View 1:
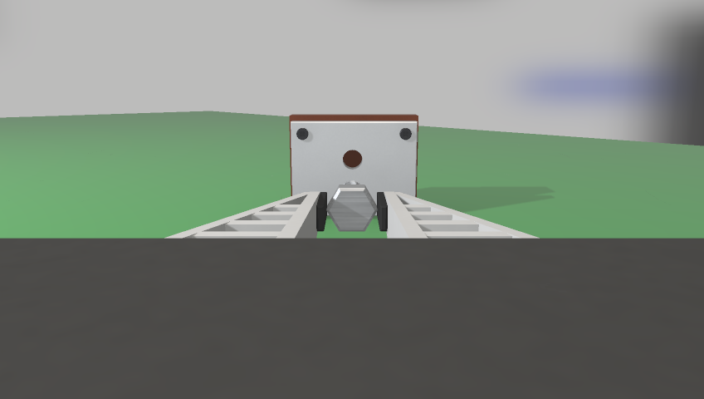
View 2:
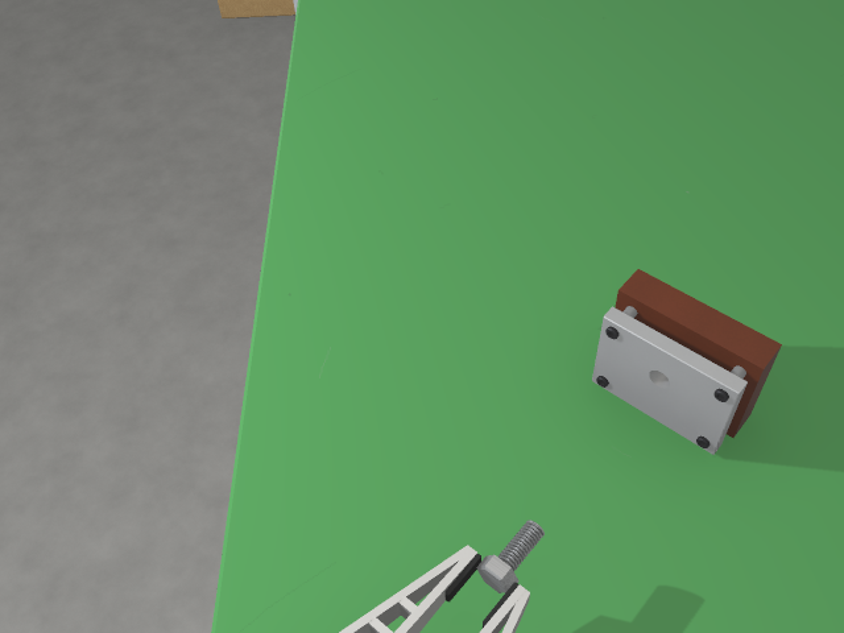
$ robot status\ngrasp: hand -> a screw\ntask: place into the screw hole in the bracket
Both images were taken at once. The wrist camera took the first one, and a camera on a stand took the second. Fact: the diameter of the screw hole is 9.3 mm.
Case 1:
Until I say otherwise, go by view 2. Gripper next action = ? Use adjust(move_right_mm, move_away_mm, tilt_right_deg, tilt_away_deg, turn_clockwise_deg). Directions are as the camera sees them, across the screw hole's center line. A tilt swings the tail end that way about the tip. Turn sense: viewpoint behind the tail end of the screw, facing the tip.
adjust(0.5, 0.2, 0, 0, 0)
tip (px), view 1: [352, 192]
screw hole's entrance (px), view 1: [352, 159]
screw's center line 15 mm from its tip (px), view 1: [352, 202]
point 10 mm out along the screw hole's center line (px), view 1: [352, 162]
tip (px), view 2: [536, 527]
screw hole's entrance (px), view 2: [659, 379]
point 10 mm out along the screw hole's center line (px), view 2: [646, 395]
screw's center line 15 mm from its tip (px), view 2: [510, 558]
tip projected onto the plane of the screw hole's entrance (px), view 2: [658, 378]
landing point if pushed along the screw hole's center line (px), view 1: [351, 159]
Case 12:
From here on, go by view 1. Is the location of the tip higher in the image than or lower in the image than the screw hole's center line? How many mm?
0.3 mm higher
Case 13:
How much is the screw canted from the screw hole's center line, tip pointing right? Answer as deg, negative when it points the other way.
0
